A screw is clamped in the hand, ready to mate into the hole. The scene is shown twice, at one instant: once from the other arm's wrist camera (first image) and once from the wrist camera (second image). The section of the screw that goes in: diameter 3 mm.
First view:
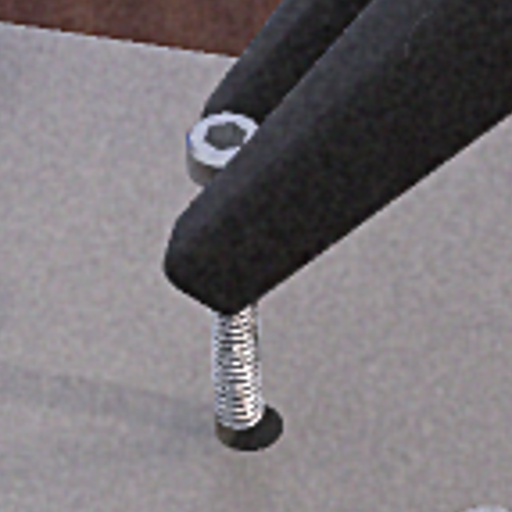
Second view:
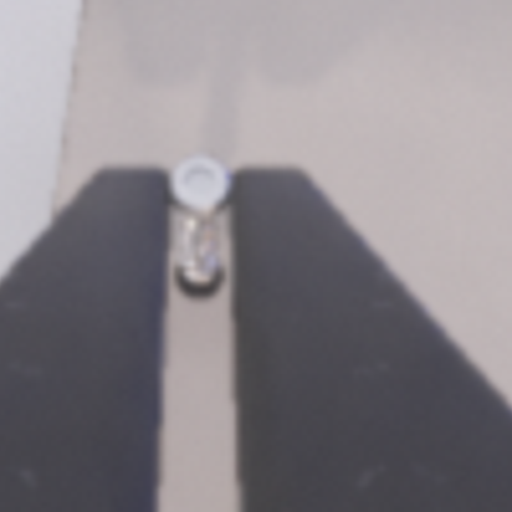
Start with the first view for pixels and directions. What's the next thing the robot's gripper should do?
Move the screw 1 mm to the right. Then push it straight in.
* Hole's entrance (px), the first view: (248, 426)
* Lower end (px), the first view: (239, 413)
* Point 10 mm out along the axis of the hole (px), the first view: (243, 310)
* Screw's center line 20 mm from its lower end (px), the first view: (227, 170)
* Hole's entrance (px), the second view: (199, 275)
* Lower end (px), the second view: (200, 265)
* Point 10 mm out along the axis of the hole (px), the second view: (199, 241)
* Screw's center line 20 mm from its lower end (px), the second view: (200, 192)
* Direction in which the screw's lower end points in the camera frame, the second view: [0.00, 0.37, 0.93]
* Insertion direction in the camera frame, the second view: [0.00, 0.37, 0.93]
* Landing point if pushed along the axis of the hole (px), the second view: (200, 268)
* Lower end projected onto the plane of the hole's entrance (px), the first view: (239, 425)
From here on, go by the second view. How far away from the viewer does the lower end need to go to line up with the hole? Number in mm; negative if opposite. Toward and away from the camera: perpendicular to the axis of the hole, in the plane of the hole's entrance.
-1
